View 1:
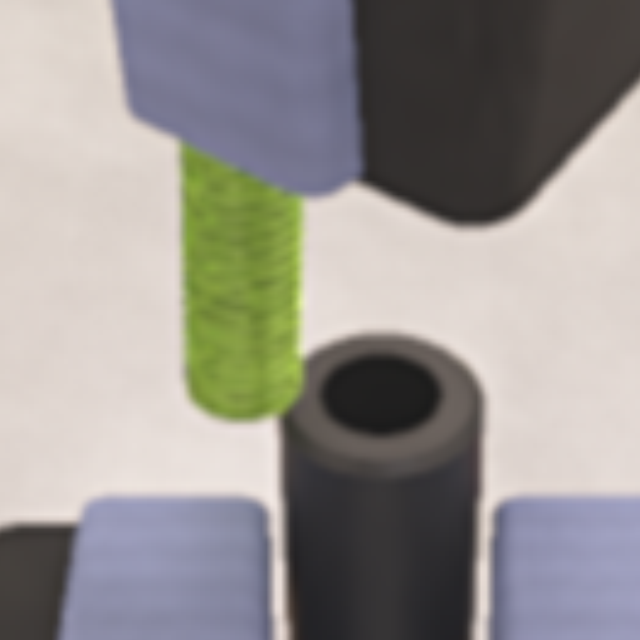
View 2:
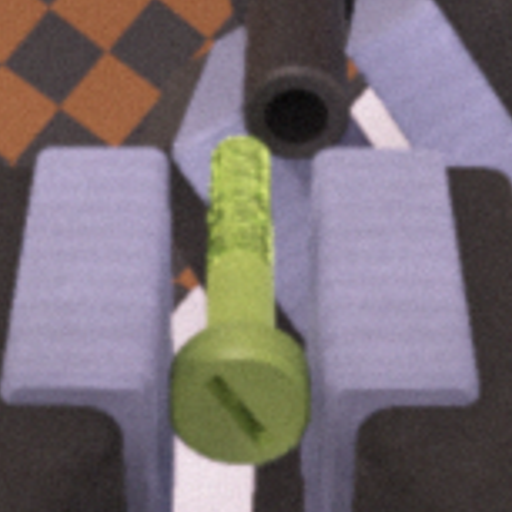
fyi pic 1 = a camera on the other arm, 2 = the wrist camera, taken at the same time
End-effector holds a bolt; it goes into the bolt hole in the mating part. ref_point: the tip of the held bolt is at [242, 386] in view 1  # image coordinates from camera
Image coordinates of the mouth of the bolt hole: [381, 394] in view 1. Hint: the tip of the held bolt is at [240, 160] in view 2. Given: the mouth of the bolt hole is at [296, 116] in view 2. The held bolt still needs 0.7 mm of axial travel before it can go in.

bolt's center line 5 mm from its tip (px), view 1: [242, 269]
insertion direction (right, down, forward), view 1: [0.00, 0.70, 0.71]
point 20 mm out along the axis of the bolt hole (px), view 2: [296, 291]
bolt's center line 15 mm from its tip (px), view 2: [240, 283]
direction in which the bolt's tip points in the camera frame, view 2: [-0.01, -0.46, 0.89]
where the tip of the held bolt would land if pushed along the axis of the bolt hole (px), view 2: [241, 155]
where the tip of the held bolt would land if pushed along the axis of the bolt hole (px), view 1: [242, 402]
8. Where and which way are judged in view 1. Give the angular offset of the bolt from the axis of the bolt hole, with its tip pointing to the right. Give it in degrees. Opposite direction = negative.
-2
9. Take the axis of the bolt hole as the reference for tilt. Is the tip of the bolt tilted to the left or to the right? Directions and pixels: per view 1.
The tip is tilted to the left.
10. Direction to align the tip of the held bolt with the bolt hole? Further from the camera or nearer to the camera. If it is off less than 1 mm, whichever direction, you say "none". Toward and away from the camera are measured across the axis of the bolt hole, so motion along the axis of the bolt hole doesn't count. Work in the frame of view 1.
none
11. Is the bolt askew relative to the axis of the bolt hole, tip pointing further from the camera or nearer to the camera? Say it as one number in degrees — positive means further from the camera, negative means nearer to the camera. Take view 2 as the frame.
2
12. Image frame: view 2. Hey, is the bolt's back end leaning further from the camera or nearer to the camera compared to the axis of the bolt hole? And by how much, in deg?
2 deg nearer
